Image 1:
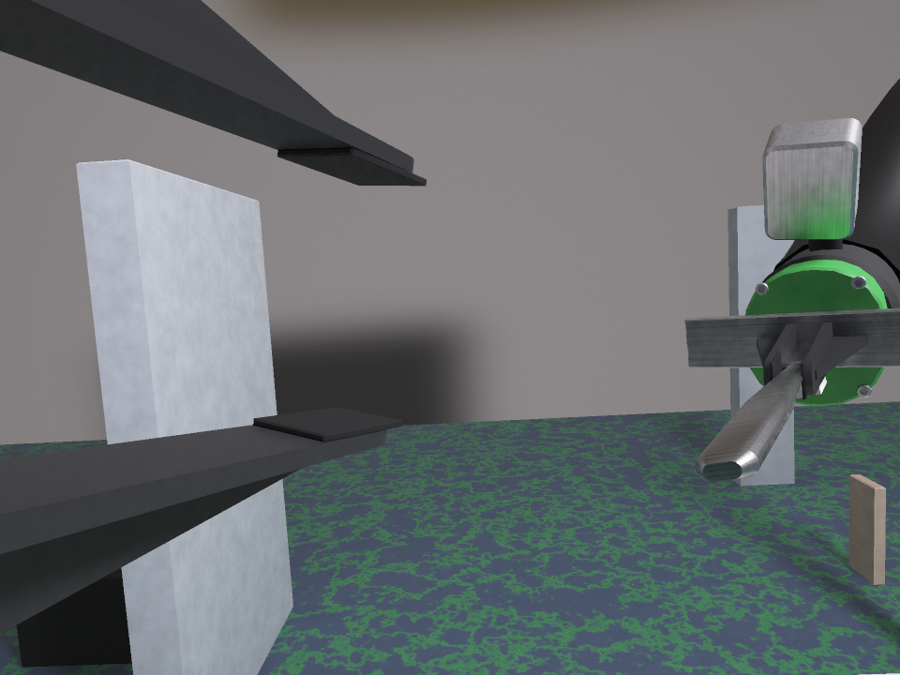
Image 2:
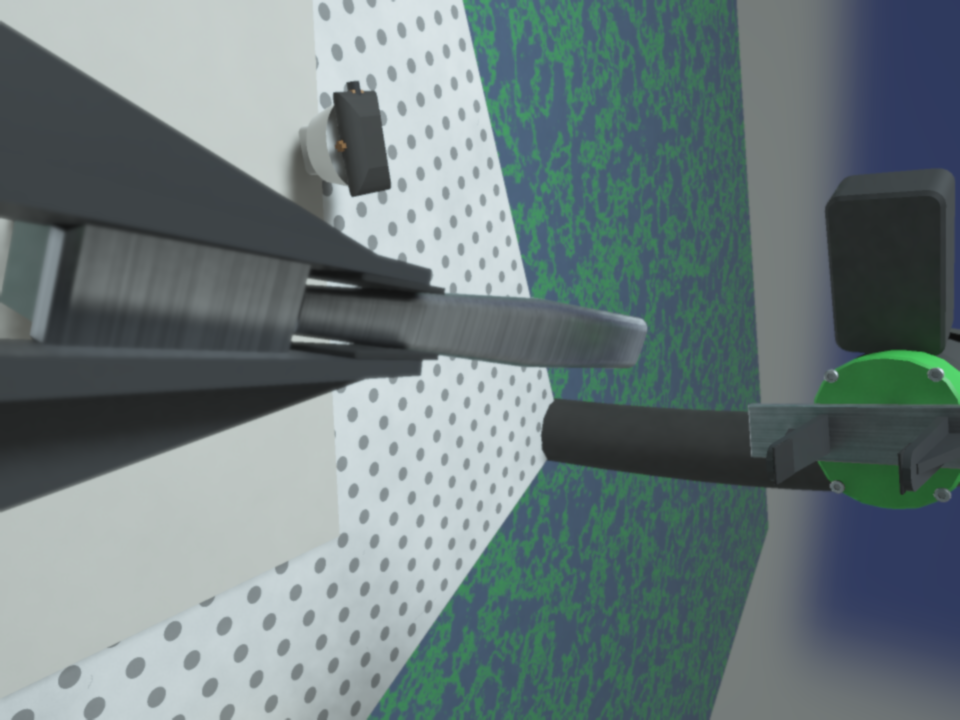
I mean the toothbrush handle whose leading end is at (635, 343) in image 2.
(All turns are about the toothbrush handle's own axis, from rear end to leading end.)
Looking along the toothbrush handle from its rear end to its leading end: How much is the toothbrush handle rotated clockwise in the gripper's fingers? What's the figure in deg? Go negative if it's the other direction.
12.7
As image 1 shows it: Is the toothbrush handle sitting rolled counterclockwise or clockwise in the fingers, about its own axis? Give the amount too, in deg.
12.7° counterclockwise
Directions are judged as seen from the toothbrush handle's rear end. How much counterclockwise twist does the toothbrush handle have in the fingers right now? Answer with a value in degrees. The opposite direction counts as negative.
-12.7
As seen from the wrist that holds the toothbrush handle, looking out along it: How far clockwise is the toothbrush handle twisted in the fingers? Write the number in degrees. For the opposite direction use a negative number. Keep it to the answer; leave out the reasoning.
12.7
